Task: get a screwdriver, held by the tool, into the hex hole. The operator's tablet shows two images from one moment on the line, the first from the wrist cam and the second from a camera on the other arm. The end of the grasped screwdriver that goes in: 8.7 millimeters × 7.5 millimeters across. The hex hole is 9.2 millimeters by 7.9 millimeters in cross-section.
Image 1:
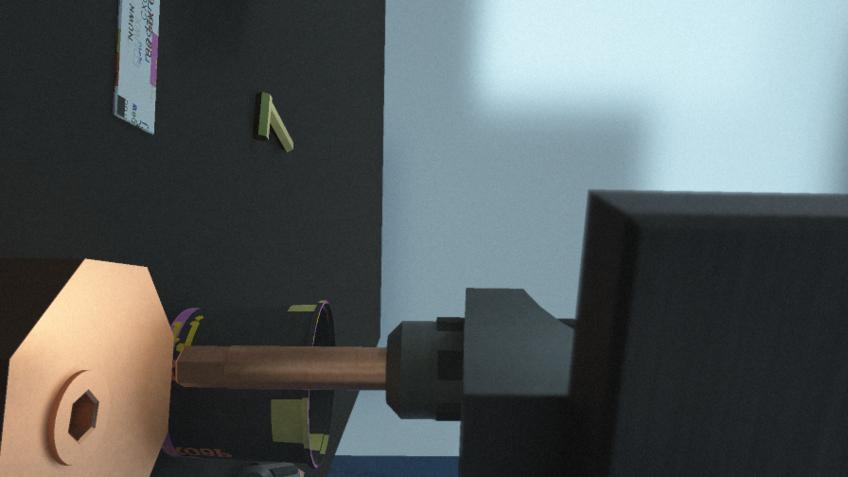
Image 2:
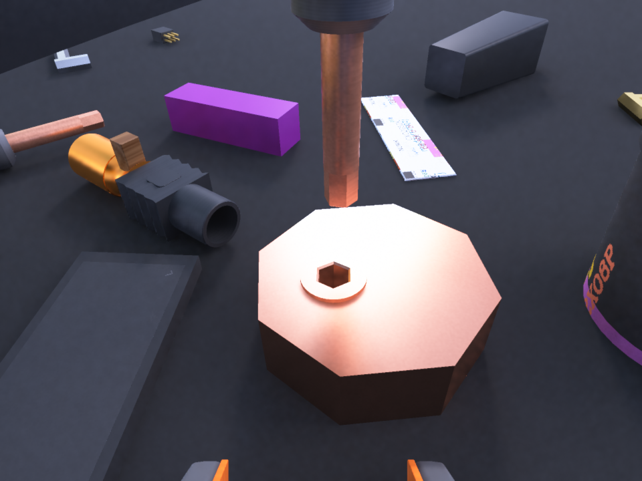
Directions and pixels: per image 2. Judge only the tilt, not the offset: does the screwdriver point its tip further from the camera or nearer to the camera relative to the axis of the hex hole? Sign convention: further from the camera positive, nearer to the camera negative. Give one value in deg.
0.0

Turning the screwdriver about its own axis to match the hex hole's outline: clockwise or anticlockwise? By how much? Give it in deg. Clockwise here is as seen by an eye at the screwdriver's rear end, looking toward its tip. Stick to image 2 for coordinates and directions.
clockwise, 18.4 degrees

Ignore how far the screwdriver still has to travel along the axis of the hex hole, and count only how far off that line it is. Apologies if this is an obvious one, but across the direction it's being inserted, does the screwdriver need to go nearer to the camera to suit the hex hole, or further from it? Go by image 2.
nearer

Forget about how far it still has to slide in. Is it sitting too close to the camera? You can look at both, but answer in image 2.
No
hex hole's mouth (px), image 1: [84, 416]
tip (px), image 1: [182, 366]
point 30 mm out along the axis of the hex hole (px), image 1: [237, 418]
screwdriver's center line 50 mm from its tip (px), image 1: [426, 369]
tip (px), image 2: [340, 199]
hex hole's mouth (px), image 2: [333, 274]
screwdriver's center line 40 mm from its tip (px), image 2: [341, 35]
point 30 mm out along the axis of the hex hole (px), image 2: [332, 178]
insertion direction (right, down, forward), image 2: [0.03, 0.77, 0.64]
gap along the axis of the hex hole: 17.3 mm
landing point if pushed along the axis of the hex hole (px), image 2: [340, 249]
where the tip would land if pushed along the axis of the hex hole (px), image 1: [97, 365]

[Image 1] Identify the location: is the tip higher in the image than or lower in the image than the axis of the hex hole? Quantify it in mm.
higher, 9.9 mm

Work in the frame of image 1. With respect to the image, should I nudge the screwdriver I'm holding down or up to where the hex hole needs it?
down

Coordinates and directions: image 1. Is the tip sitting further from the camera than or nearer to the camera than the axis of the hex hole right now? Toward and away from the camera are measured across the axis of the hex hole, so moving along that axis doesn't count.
further
